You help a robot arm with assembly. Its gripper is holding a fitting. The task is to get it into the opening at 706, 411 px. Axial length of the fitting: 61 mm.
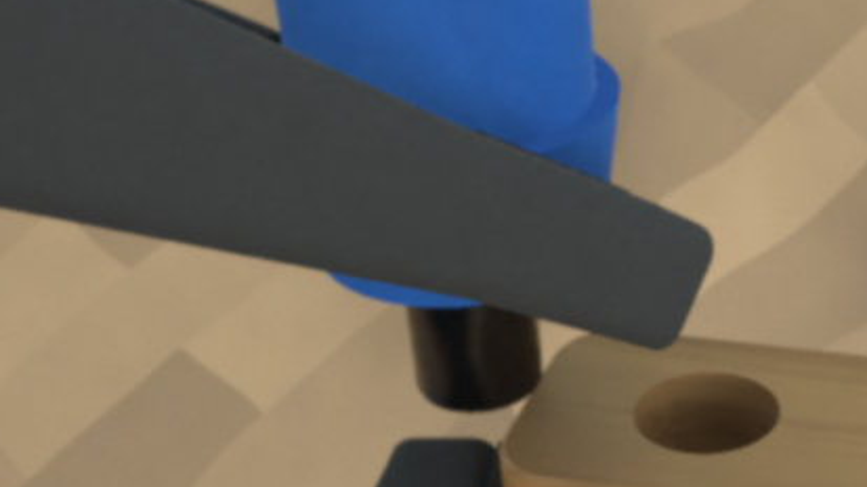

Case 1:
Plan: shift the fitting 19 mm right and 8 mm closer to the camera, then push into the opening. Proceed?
Yes. It's already straight, so go ahead.
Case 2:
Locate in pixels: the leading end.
[480, 379]
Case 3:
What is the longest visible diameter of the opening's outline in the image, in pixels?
147
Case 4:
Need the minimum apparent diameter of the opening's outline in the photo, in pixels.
81
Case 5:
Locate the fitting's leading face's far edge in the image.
[480, 348]
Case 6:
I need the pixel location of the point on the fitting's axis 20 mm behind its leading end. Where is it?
[455, 175]
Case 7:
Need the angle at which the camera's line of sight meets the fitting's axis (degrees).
58
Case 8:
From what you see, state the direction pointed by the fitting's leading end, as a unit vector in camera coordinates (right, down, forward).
[0.00, 0.83, 0.56]
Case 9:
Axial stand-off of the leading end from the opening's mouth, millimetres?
0 mm
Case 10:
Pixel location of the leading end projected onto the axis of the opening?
[706, 410]
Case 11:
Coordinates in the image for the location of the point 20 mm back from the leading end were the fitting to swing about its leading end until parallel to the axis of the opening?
[455, 175]
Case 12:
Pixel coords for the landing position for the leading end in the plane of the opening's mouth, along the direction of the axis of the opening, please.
[480, 381]
